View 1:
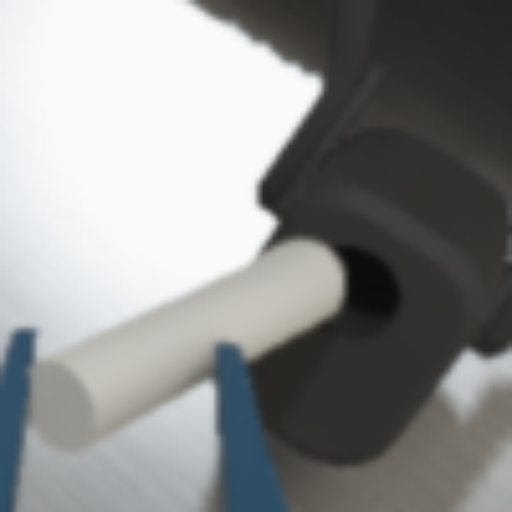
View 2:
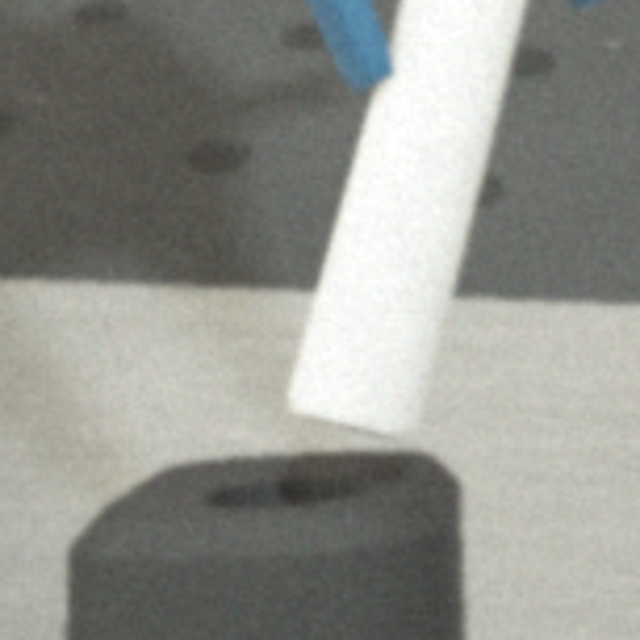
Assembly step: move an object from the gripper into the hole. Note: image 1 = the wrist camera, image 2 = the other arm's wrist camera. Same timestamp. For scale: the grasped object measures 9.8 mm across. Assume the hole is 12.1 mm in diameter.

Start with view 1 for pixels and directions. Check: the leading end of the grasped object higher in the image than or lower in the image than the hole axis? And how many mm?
higher, 3 mm
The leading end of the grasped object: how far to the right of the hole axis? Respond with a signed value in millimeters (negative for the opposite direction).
-4
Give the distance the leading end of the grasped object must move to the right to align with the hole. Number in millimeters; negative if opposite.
4
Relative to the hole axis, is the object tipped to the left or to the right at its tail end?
left
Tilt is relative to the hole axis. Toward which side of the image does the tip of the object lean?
Right
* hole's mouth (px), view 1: [349, 293]
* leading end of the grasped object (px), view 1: [311, 276]
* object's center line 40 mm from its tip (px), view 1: [92, 389]
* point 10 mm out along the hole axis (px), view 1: [330, 323]
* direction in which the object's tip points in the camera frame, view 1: [0.71, -0.23, 0.67]
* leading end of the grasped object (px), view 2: [349, 426]
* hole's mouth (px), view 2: [287, 492]
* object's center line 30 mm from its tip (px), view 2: [453, 41]
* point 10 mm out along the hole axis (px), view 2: [286, 349]
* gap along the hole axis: 4 mm
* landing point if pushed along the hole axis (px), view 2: [351, 491]
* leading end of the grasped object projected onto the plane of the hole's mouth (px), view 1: [320, 264]
